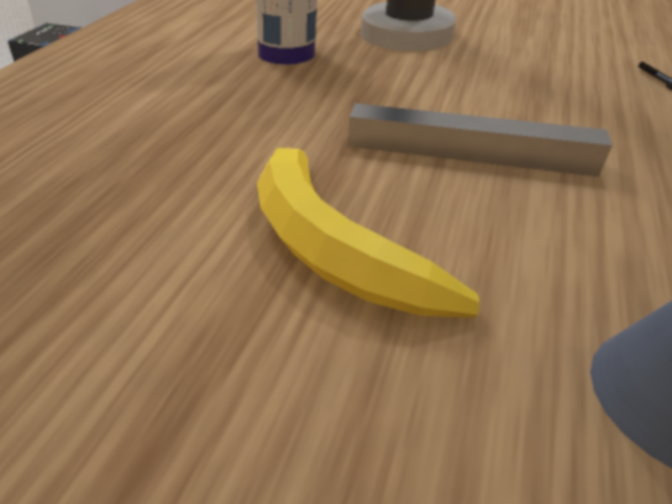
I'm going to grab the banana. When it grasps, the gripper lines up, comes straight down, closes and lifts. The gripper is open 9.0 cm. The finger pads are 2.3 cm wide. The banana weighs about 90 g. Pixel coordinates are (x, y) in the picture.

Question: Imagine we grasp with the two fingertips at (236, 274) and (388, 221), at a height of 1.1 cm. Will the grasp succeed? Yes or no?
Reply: Yes
